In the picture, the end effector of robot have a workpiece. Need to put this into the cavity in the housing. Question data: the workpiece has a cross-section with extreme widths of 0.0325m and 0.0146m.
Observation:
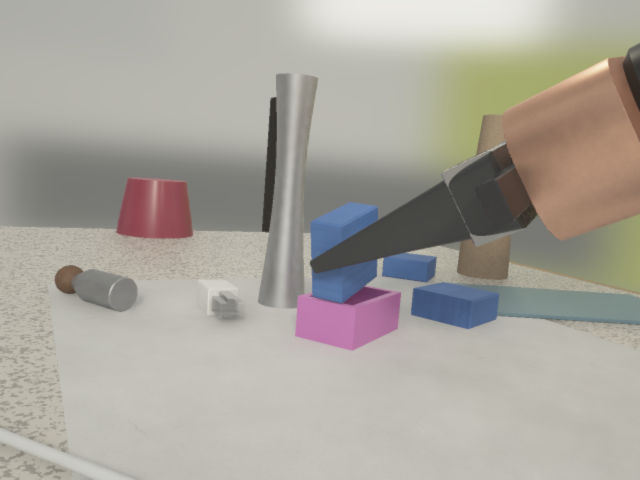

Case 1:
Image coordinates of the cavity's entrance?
(352, 293)
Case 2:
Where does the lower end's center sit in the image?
(345, 287)
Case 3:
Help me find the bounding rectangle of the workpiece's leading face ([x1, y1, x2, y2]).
[315, 273, 374, 303]
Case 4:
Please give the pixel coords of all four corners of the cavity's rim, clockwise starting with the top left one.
(308, 296), (351, 284), (392, 291), (352, 305)
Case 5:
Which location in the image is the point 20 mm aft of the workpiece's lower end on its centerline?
(345, 245)
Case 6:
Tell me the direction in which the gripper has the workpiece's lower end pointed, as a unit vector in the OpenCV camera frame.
[0.02, 0.95, 0.33]
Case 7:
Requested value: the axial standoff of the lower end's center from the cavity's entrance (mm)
3.8
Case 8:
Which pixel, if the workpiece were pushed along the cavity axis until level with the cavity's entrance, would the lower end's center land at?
(345, 296)
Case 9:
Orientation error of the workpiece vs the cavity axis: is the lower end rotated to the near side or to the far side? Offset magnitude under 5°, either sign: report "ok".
far side
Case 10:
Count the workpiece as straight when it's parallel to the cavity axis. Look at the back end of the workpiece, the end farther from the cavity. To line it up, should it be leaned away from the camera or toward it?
Away
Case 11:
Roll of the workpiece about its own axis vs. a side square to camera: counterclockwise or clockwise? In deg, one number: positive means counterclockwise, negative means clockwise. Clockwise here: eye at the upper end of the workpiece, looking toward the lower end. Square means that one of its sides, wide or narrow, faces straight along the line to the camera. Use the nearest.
-29.2
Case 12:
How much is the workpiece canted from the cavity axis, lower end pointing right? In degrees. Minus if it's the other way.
4.6
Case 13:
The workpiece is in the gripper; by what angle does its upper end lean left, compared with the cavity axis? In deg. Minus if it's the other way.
4.6
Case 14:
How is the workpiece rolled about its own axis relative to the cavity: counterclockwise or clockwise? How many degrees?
0.2° counterclockwise
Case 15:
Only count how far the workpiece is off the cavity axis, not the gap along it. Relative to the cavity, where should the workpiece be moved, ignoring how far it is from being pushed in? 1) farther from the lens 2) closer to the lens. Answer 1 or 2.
1
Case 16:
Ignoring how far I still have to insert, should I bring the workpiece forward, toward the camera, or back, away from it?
I should bring it back.
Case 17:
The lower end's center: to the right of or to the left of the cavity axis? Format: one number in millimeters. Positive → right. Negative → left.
-3.0
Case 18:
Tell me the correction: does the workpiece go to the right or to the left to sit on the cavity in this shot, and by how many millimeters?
To the right, 3.0 millimeters
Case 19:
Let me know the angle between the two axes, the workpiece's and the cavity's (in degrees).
13.3
